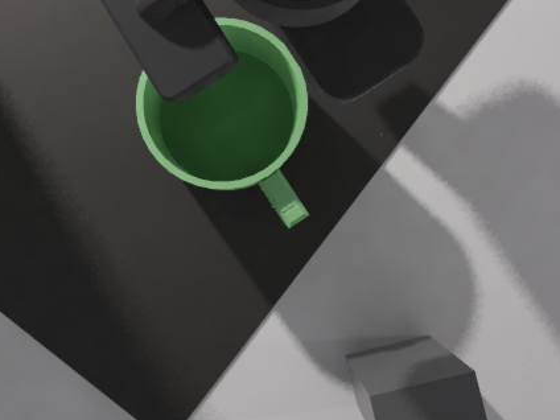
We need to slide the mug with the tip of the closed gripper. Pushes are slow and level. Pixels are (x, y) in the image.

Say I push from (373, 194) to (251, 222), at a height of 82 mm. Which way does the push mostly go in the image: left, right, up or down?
left

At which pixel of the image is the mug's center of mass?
(230, 121)

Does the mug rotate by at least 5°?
Yes.
